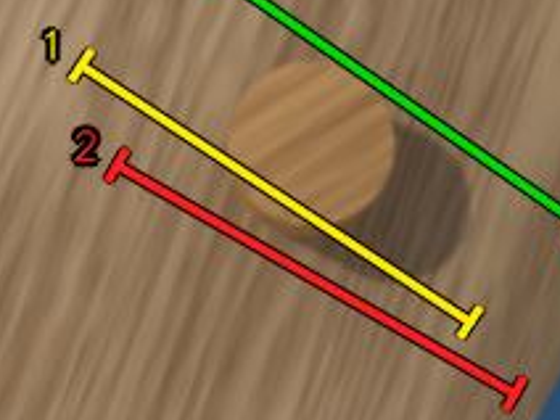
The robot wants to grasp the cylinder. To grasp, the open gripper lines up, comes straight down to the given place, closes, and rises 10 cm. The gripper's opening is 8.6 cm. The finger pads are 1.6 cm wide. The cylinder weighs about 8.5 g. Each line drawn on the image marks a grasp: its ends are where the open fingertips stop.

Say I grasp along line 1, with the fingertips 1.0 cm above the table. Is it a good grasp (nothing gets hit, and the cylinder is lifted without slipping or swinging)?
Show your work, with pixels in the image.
Open fingertips: (81, 65) and (470, 322)
Way in: clear.
The fingers overlap it by 1.1 cm from their tips.
Width at the pads: 2.8 cm
Once gripped, the pads press on it about 10° from head-on.
Weight: about 8.5 g
Center of mass: (309, 153), 0.9 cm horizontally from the middle of where it's gripped
The pads can hold that.
Answer: Yes
